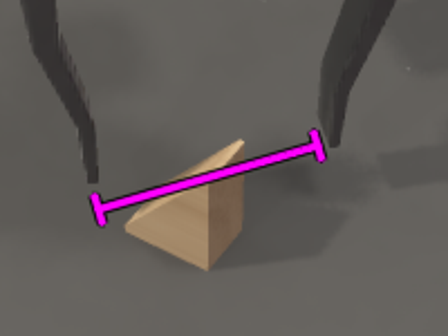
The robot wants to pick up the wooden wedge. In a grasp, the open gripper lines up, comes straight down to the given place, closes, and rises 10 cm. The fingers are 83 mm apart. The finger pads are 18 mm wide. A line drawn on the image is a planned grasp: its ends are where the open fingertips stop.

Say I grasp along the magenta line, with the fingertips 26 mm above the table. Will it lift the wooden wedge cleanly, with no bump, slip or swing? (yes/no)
yes
